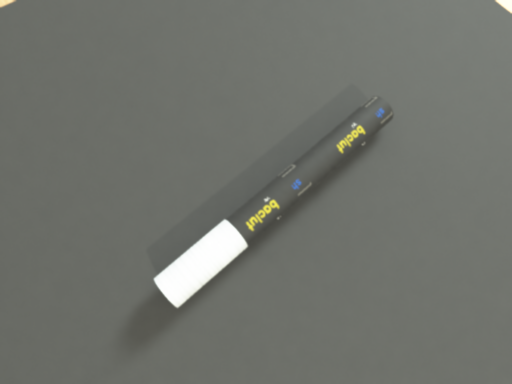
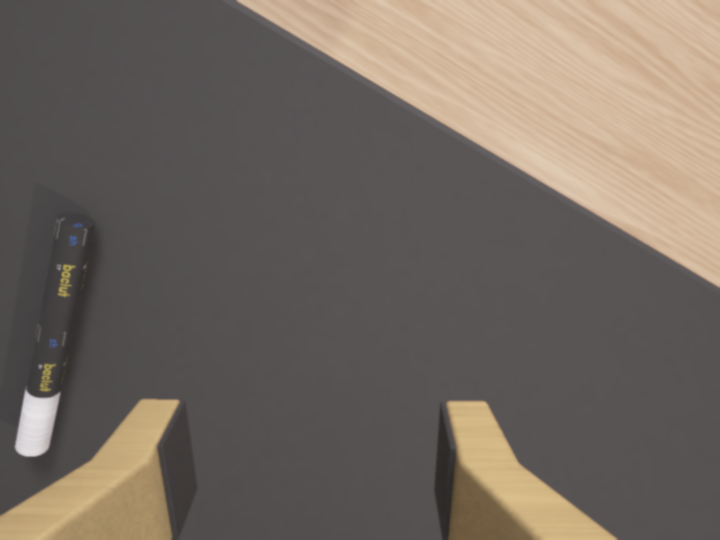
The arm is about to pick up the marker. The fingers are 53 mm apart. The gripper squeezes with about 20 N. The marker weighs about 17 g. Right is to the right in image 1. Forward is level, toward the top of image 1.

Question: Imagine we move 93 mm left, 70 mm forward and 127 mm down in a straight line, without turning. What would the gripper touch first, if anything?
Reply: Nothing
